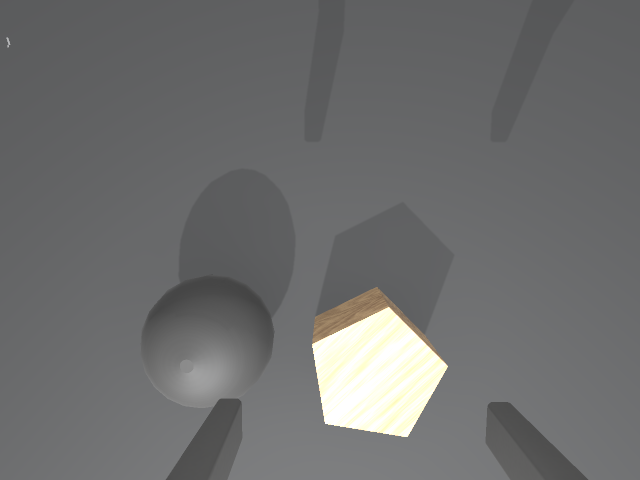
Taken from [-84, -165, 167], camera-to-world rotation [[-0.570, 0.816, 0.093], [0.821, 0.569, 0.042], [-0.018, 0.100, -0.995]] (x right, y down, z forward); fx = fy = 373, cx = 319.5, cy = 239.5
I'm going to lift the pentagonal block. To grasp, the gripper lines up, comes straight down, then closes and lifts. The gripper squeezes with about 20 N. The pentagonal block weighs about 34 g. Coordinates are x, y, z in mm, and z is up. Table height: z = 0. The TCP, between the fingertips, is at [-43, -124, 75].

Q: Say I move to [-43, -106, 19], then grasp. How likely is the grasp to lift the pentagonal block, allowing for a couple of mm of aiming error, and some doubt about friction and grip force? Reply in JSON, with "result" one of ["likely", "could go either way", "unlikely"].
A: {"result": "likely"}

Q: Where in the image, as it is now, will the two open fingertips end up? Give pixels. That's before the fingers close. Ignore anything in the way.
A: [309, 365] and [464, 367]

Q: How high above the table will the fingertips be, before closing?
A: 19 mm

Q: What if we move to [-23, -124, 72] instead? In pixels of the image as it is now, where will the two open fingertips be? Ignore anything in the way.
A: [204, 471] and [438, 475]

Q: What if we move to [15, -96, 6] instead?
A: [258, 464] and [396, 466]
